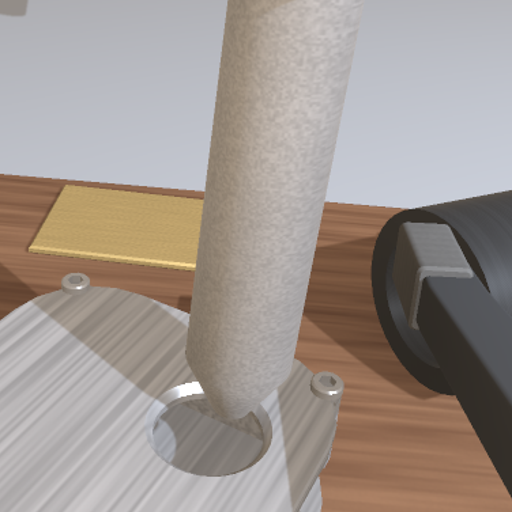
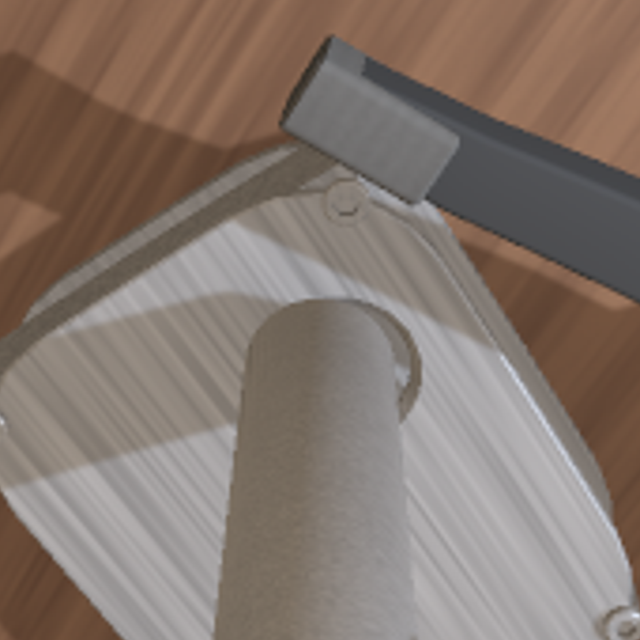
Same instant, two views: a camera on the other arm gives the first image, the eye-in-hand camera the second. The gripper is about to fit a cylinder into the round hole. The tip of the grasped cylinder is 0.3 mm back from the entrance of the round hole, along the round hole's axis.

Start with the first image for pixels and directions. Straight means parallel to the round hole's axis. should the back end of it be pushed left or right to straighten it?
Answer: left
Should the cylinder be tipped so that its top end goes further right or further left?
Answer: left
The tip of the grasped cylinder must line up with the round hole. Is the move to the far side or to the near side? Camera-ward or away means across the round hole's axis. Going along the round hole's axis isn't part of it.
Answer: near side
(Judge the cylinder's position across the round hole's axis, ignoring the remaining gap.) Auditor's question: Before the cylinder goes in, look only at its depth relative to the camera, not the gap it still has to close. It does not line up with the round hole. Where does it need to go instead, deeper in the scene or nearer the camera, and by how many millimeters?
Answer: Nearer the camera, 4.8 mm
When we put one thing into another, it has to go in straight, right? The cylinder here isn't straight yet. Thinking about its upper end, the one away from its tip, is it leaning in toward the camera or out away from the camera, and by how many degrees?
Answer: Out away from the camera, 2 degrees.
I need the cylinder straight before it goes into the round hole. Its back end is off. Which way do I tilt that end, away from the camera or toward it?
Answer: Toward the camera.
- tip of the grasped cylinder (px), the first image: (230, 405)
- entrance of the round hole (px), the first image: (208, 425)
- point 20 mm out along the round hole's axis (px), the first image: (217, 328)
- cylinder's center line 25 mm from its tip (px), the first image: (250, 282)
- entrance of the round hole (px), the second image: (338, 374)
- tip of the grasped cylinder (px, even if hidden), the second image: (320, 335)
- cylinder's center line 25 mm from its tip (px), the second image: (318, 419)
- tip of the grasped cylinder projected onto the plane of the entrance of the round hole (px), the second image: (320, 334)
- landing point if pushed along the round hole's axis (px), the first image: (230, 407)
